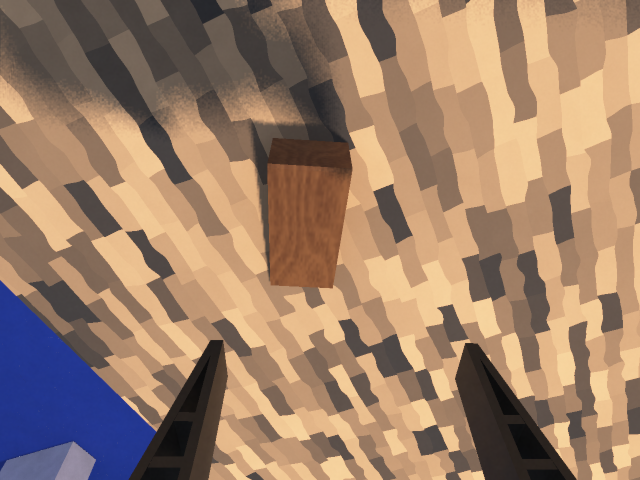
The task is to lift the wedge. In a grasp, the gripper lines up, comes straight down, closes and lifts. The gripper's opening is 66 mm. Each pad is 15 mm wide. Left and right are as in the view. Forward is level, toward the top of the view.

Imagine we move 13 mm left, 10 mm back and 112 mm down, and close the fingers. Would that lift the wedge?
Yes
